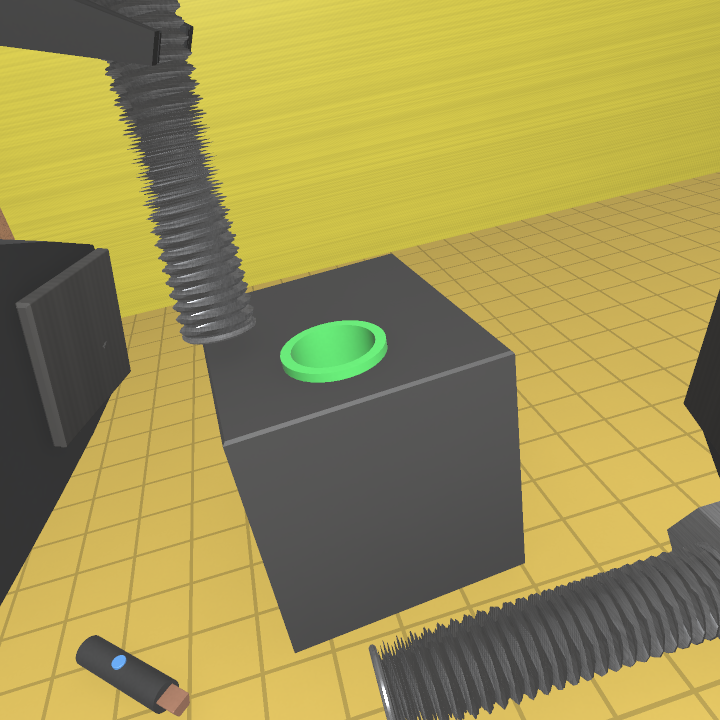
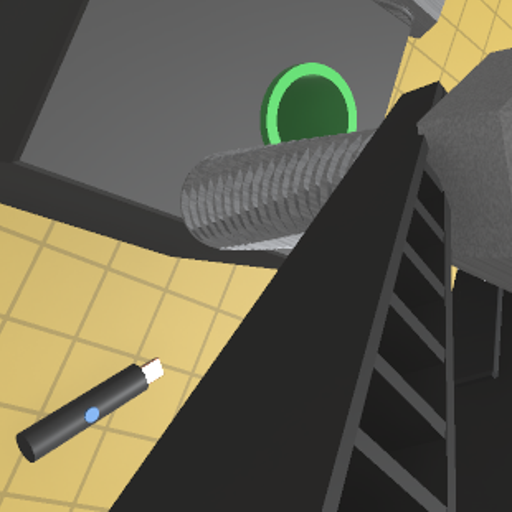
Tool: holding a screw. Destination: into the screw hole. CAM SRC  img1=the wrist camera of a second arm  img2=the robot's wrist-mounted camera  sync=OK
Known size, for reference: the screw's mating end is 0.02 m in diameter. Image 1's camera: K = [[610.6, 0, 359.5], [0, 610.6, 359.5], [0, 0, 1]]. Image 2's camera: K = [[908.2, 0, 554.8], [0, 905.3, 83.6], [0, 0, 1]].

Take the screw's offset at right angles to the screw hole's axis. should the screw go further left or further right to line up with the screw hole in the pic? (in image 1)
further right

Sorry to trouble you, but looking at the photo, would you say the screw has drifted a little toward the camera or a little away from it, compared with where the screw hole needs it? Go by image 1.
away

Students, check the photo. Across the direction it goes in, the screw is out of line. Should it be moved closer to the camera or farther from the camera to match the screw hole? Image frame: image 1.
Closer

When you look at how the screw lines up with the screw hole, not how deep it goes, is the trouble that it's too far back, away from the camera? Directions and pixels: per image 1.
Yes

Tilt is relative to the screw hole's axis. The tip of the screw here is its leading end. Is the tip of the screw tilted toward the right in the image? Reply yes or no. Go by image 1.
no

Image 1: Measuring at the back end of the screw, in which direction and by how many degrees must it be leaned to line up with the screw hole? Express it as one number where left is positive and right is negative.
+1.7°

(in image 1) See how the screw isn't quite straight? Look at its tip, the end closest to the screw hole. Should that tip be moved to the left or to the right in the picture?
Right

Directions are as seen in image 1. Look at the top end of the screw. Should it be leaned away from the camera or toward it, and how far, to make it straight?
Toward the camera, 8.4 degrees
